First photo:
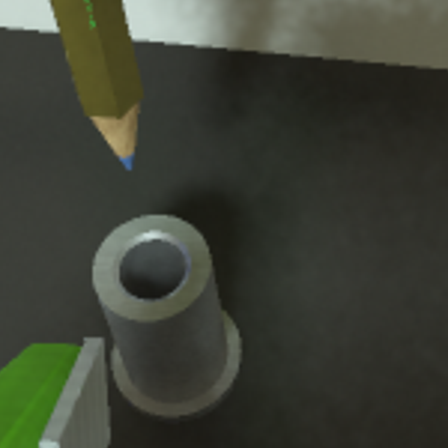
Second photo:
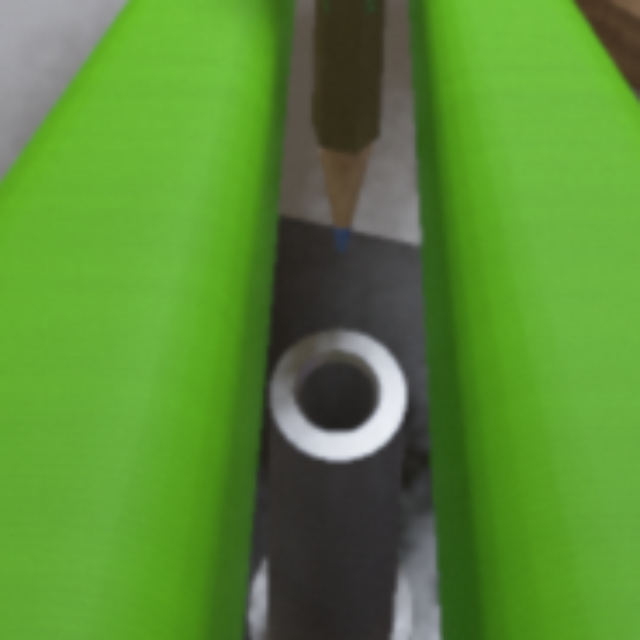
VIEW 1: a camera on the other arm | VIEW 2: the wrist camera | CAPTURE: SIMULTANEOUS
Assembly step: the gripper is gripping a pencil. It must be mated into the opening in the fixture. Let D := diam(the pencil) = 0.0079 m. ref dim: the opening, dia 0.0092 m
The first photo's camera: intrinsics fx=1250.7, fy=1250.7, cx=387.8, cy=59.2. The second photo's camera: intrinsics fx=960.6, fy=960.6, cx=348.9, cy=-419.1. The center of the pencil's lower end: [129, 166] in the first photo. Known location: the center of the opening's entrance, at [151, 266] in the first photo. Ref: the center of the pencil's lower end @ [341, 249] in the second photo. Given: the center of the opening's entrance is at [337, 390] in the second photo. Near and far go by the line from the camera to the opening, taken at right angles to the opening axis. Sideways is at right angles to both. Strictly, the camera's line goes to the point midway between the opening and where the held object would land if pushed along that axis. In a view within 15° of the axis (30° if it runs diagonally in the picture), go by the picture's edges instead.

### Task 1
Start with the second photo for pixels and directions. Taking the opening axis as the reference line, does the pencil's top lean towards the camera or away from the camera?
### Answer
Towards
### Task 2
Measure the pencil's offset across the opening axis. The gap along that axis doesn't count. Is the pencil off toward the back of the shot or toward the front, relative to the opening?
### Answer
Toward the front
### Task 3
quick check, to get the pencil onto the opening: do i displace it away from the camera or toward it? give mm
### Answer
away from the camera, 3.1 mm
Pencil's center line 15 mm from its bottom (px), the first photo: [110, 94]
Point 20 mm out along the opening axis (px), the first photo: [130, 193]
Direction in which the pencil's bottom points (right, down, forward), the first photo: [-0.02, 0.62, 0.78]
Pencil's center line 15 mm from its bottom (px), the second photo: [345, 131]
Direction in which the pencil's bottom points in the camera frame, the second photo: [-0.03, 0.99, 0.16]
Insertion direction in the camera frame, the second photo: [-0.03, 0.99, 0.12]
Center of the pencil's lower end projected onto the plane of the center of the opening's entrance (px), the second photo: [336, 415]
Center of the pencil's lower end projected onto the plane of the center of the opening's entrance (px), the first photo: [151, 246]
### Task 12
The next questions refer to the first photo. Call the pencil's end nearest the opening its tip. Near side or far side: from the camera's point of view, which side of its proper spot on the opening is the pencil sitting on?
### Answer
Far side
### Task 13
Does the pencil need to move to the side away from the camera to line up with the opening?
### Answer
No
